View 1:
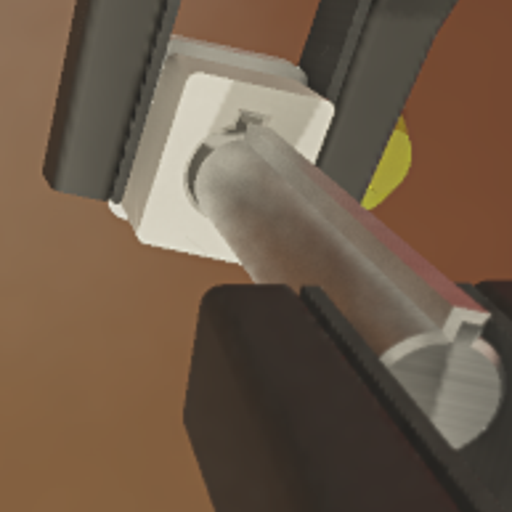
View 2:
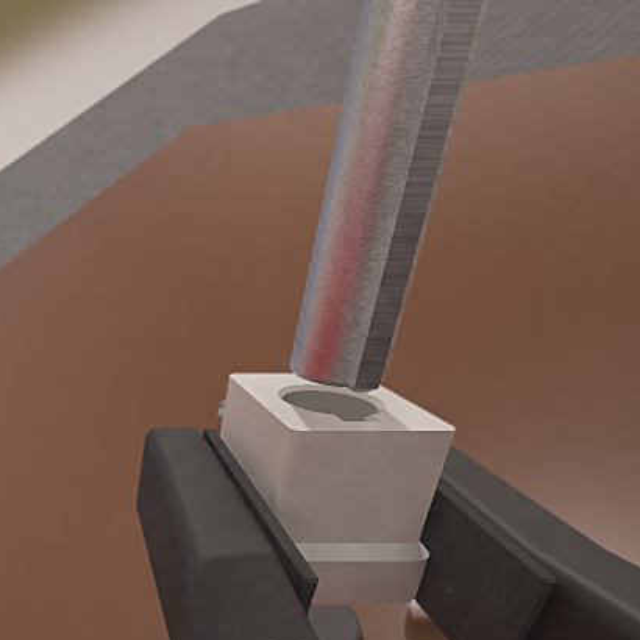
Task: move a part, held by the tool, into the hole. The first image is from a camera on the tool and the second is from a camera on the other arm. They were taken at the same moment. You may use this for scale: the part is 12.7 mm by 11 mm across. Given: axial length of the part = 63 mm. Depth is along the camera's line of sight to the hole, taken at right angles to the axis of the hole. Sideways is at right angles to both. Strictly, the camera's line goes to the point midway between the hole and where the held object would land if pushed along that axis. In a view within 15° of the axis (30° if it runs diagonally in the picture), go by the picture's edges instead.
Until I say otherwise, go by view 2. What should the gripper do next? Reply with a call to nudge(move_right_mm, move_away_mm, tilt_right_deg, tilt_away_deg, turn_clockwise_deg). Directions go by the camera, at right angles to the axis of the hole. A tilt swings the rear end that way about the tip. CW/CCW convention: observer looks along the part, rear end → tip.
nudge(0.0, -0.1, 0, 0, 0)
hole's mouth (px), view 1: [232, 174]
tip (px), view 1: [238, 181]
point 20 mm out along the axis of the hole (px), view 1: [275, 220]
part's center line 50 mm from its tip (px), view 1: [375, 334]
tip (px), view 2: [335, 376]
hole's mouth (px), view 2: [330, 399]
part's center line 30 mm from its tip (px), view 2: [400, 102]
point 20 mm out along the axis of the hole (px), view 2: [369, 232]
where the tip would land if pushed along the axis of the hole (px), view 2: [329, 398]
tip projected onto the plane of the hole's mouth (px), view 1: [232, 174]
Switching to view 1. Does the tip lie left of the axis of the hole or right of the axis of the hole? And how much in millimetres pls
0 mm
